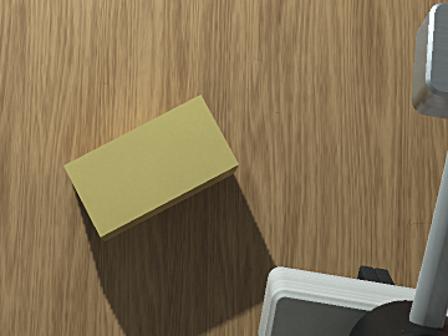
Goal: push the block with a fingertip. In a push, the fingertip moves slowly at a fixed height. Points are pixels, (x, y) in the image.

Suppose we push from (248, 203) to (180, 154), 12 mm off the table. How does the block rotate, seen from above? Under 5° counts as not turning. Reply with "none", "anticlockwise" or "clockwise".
anticlockwise
